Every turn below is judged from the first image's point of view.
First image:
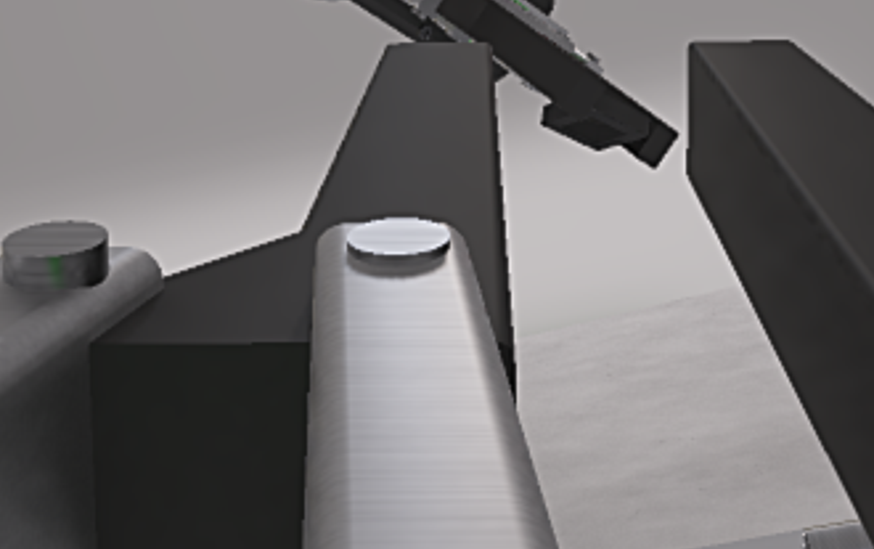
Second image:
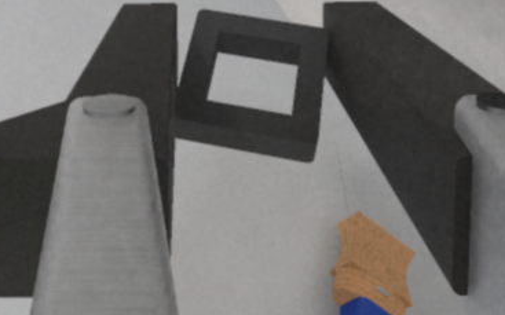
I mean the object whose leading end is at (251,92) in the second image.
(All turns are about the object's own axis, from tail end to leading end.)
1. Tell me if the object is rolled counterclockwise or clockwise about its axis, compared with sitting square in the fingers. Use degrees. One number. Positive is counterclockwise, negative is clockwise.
12

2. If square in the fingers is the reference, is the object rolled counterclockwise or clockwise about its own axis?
Counterclockwise
